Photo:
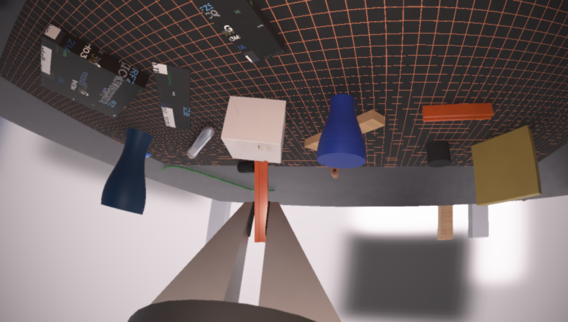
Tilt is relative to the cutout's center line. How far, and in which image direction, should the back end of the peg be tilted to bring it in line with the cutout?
8° to the left

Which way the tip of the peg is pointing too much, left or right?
It points too much to the left.

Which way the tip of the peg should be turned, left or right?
It should be turned to the right.

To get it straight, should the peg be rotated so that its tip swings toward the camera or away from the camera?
Away from the camera

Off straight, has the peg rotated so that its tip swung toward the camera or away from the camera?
Toward the camera

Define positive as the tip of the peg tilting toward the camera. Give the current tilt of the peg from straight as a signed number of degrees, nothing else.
4
